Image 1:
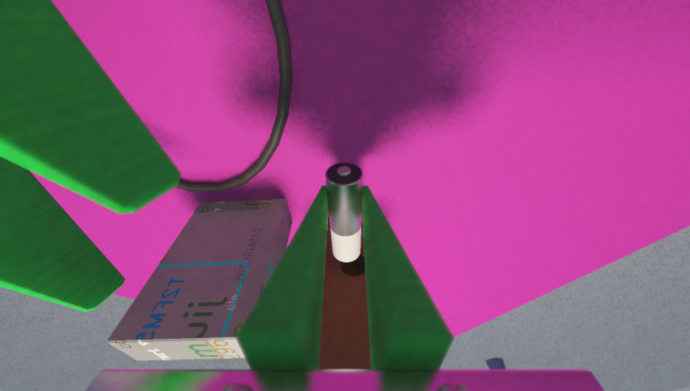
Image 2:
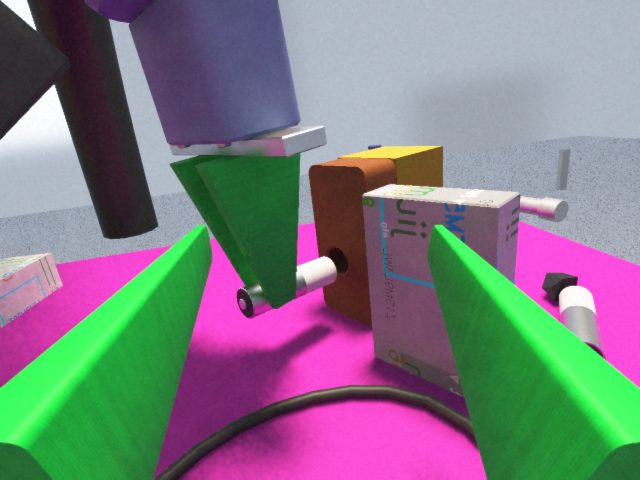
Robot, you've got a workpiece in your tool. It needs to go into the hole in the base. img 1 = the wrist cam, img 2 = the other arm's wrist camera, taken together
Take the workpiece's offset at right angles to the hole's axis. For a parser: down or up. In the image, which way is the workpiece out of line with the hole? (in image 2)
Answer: down
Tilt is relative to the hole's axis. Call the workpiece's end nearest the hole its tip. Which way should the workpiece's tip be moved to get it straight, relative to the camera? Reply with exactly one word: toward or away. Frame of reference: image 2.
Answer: toward
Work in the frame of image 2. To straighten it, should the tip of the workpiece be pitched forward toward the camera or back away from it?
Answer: The tip should be pitched forward toward the camera.
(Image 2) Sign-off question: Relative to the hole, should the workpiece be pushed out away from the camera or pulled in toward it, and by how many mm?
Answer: Out away from the camera, 3.2 mm
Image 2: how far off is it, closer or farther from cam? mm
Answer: closer, 3.2 mm
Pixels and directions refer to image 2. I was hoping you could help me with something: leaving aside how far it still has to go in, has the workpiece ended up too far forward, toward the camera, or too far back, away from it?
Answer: forward
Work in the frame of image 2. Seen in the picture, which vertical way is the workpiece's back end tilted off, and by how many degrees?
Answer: Up, 2.4°
